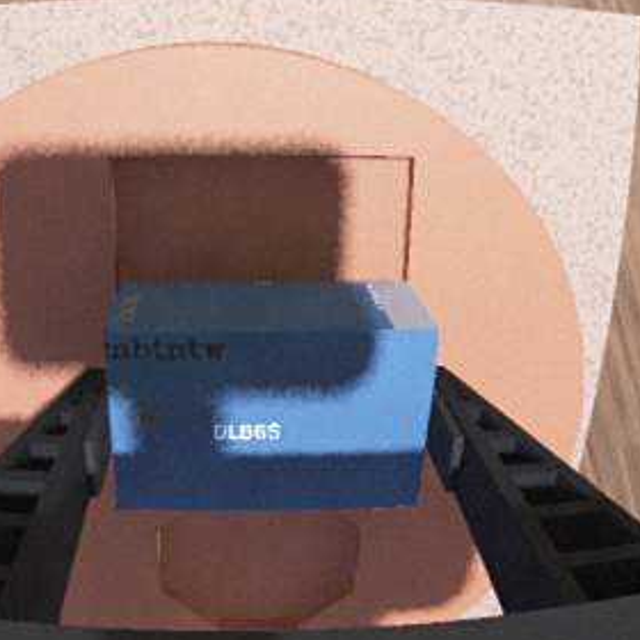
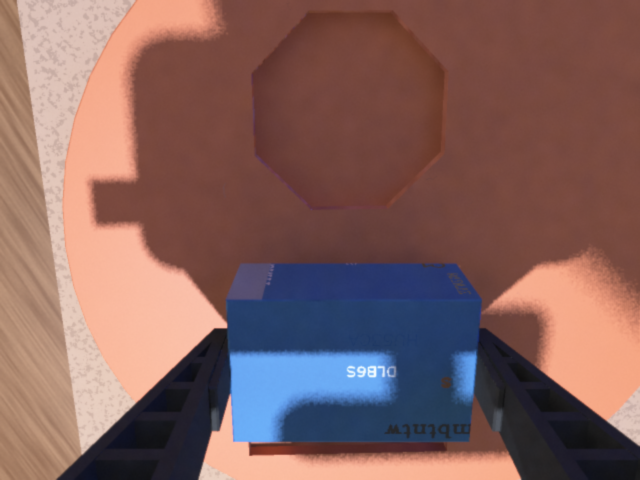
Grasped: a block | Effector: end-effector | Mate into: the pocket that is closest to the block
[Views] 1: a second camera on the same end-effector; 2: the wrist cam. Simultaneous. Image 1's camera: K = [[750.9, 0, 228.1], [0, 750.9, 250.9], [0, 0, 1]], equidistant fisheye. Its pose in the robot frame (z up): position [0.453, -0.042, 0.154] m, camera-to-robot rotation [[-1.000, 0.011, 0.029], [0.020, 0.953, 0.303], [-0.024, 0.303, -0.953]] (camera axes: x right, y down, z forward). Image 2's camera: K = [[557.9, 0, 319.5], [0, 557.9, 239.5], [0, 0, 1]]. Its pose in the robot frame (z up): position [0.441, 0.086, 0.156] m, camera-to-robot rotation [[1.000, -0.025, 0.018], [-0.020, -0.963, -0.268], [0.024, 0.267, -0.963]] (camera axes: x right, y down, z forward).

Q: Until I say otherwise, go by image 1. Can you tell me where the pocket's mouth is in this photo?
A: [262, 253]
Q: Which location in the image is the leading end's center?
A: [265, 366]
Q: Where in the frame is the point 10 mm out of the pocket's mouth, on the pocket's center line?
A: [263, 270]
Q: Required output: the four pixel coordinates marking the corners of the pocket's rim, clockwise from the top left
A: [108, 156], [414, 156], [402, 343], [119, 343]
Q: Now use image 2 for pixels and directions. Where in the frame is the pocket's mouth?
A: [348, 394]
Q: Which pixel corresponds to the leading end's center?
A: [347, 326]
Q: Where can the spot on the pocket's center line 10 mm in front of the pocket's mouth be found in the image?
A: [351, 415]
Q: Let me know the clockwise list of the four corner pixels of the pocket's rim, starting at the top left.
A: [243, 334], [454, 330], [446, 451], [249, 455]
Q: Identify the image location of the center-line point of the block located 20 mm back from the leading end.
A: [351, 364]
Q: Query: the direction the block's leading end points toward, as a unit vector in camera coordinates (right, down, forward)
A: [0.00, -0.29, 0.96]
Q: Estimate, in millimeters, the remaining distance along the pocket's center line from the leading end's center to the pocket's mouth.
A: 3.6 mm
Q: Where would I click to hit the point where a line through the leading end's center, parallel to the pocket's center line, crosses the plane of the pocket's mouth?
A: [346, 321]
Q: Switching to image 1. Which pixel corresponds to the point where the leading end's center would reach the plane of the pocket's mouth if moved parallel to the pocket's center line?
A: [264, 358]
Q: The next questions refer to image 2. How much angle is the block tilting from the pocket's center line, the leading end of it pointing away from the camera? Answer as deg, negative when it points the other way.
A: -1
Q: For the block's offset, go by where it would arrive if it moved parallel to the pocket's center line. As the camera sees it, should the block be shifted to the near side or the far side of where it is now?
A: the far side
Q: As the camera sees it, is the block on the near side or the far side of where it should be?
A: the near side
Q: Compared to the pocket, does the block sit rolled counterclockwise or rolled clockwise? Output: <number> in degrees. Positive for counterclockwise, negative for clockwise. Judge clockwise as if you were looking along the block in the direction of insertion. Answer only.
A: -1
